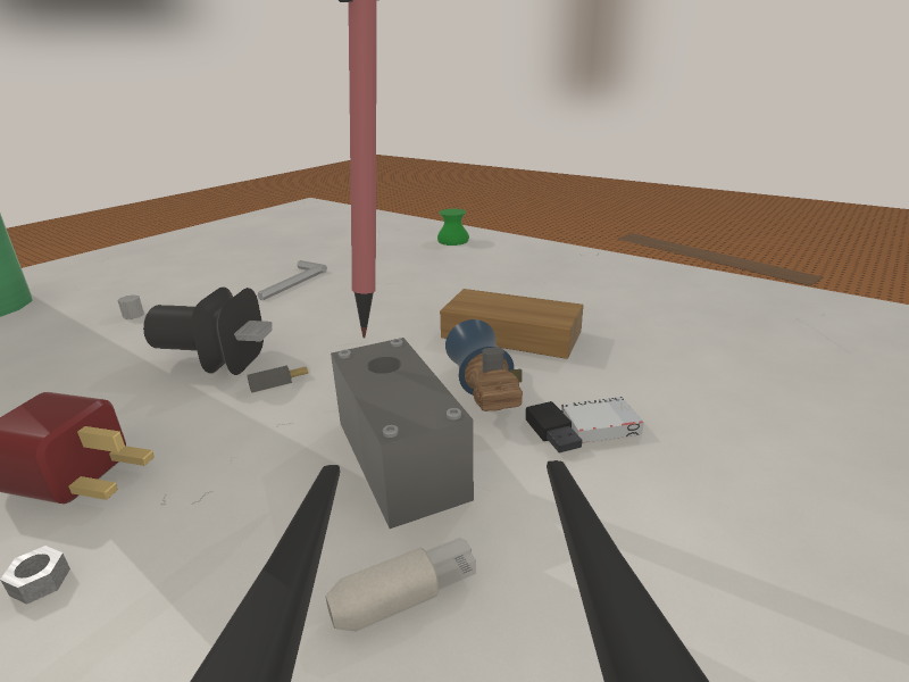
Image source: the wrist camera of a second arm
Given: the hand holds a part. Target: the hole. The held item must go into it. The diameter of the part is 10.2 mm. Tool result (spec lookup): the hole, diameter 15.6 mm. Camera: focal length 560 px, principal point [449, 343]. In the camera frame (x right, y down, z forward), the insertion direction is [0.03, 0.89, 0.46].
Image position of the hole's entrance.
[384, 364]

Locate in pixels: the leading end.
[364, 337]

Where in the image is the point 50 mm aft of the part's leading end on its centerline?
[363, 226]

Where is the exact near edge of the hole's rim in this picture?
[385, 373]

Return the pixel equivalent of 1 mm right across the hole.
2.2

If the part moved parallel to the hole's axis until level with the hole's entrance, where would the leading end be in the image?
[366, 360]

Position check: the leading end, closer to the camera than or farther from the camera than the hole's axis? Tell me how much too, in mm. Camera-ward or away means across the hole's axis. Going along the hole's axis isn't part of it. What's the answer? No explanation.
farther, 5.8 mm

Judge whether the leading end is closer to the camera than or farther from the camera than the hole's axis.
farther

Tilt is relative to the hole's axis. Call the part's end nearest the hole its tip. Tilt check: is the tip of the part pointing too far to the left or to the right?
left

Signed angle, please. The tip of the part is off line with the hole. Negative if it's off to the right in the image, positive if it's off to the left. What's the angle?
5°
